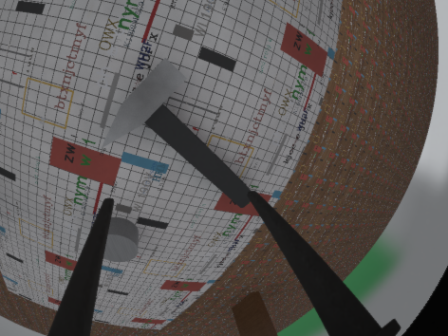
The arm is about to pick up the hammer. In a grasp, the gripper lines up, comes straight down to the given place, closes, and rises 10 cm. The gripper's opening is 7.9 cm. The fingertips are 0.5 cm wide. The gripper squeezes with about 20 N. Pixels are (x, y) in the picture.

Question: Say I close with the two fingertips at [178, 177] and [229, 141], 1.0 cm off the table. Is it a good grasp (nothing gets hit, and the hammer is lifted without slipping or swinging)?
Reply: No.
